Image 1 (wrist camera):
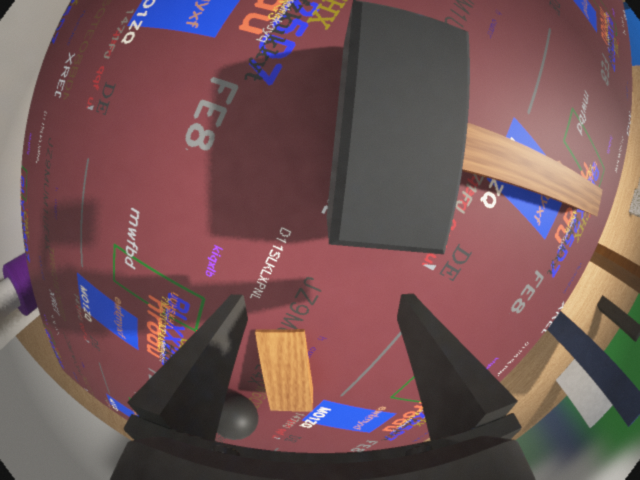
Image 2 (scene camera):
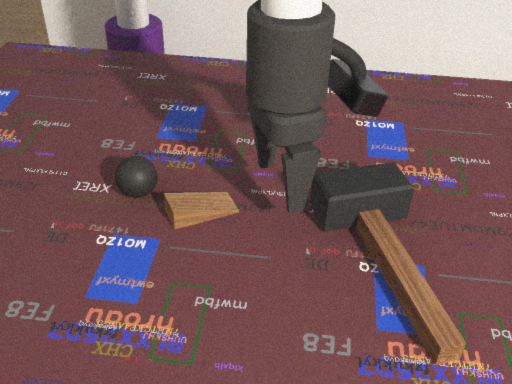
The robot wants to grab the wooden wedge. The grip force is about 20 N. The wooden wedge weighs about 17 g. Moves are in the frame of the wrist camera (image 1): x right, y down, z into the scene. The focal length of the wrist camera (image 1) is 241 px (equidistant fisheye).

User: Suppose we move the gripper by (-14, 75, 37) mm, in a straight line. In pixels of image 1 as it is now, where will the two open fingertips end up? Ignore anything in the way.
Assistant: (250, 390) and (352, 393)

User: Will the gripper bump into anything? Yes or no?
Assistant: No
